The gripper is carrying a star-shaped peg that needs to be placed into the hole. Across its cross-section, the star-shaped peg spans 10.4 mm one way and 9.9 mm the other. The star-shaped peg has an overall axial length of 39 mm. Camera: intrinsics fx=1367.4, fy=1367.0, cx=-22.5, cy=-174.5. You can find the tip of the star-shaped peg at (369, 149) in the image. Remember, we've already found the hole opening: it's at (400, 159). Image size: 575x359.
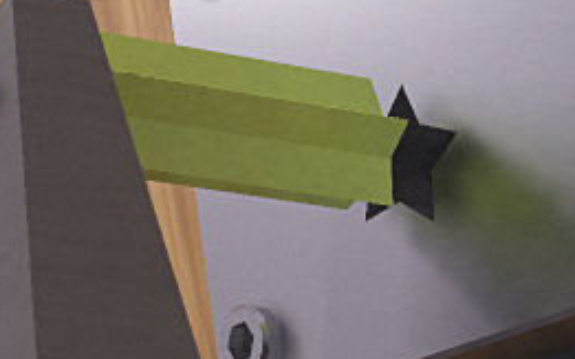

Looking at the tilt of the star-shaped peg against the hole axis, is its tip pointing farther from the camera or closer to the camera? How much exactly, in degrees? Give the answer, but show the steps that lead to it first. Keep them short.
If it were straight, the star-shaped peg would be seen about 45° from end-on
It's seen about 59° from end-on
Its rear end leans 59 - 45 = 14° farther from the camera, so its tip points closer to the camera
Final answer: 14° closer

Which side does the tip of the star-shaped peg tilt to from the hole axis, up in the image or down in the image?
Up
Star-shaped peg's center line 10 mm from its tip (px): (252, 130)
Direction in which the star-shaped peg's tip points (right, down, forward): [0.95, 0.20, 0.24]
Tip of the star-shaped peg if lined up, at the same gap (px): (370, 151)
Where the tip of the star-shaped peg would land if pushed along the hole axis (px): (399, 156)
